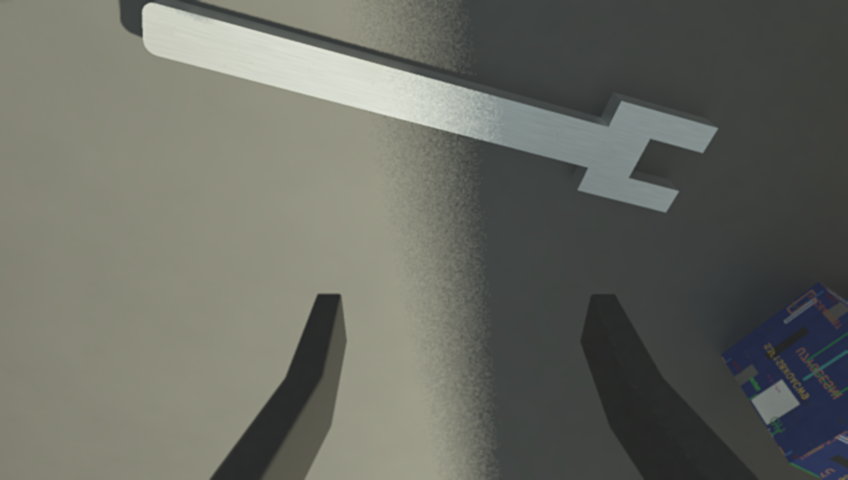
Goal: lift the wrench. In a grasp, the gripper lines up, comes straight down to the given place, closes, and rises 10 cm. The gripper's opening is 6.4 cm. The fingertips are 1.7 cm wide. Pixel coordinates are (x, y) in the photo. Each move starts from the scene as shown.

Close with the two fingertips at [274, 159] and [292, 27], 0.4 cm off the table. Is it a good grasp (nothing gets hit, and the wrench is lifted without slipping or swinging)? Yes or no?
No

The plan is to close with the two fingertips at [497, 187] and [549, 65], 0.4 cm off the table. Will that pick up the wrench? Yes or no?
Yes

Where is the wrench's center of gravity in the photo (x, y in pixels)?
[462, 107]

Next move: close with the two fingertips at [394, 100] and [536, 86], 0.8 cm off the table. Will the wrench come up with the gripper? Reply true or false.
false

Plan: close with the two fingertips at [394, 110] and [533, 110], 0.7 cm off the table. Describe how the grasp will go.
A finger hits the wrench on the way in.

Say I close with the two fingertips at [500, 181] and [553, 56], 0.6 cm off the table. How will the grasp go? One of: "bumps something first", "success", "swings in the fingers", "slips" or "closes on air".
success

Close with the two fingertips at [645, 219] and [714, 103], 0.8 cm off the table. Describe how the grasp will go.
It swings in the fingers, since they grip too far from its center of mass.

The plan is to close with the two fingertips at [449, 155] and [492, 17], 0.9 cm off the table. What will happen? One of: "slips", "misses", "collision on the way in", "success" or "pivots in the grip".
success

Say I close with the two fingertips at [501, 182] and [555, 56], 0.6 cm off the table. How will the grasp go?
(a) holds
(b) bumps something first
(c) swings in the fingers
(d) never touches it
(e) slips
a
